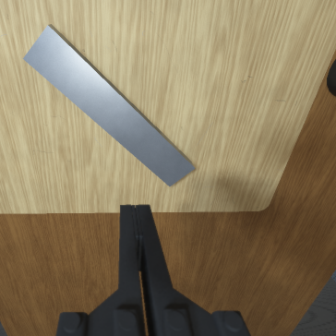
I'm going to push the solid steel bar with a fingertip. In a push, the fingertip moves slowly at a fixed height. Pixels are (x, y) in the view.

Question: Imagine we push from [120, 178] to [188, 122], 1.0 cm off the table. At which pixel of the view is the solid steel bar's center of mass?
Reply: [119, 117]

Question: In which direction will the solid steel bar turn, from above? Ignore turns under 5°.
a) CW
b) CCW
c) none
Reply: b
